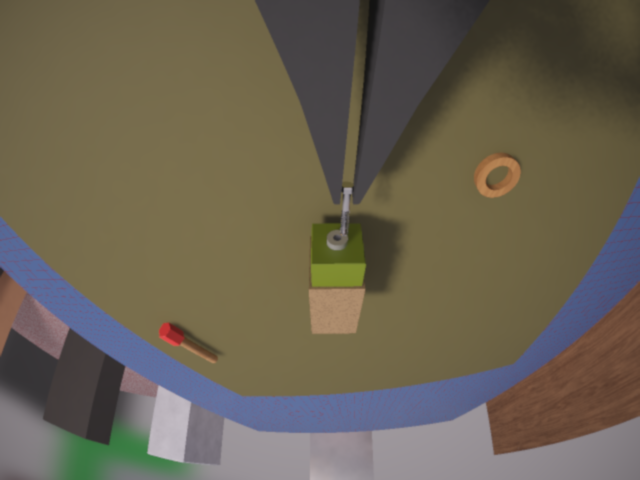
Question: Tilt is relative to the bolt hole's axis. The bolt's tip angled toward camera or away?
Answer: toward
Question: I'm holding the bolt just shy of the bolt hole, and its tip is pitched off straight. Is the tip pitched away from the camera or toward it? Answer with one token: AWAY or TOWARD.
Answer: TOWARD
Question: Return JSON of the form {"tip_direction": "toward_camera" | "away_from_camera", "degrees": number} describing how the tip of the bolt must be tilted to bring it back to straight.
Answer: {"tip_direction": "away_from_camera", "degrees": 5.0}
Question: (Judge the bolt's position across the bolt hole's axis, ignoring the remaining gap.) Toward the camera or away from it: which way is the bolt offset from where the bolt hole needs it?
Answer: Toward
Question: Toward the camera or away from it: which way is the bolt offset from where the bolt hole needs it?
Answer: Toward
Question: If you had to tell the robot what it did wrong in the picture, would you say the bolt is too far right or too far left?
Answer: I'd say it's too far right.
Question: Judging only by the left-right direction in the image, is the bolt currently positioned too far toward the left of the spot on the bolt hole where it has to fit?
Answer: No
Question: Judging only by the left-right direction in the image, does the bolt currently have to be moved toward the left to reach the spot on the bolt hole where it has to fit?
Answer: Yes
